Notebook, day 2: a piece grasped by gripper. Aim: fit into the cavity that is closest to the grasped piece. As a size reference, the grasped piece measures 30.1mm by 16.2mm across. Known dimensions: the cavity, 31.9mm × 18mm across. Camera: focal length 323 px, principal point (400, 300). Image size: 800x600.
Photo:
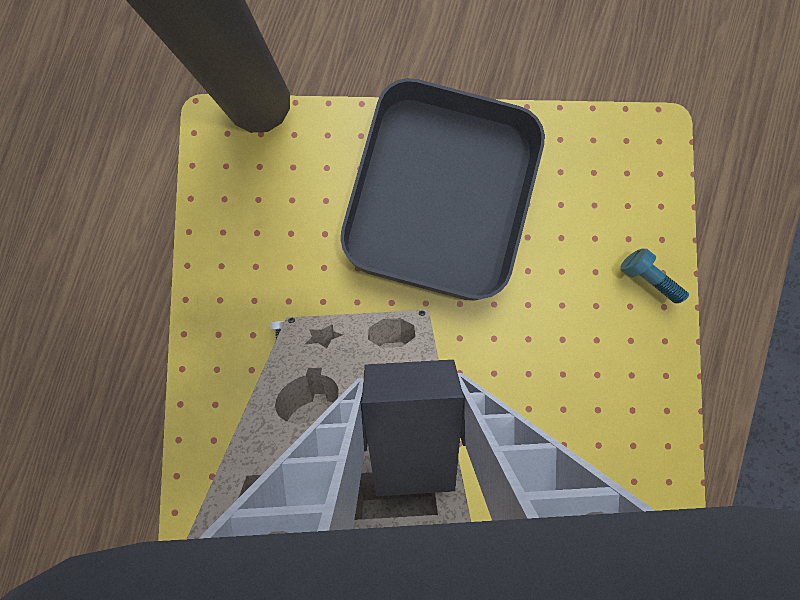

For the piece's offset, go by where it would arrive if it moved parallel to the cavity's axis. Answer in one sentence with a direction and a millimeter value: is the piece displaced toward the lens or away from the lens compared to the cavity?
It is displaced 3.1 mm away from the lens.
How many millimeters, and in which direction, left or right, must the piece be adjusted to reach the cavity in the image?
7.9 mm, left
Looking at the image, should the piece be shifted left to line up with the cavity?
Yes
